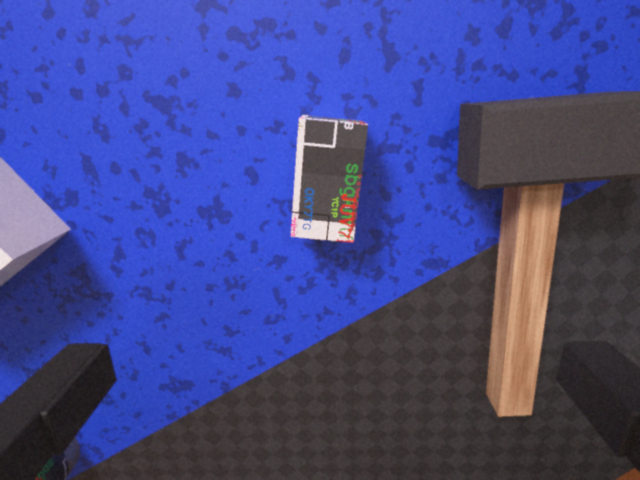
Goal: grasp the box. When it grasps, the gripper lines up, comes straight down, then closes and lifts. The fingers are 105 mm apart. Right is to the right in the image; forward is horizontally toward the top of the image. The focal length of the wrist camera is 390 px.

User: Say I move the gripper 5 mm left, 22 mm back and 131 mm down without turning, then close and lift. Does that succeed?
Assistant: No
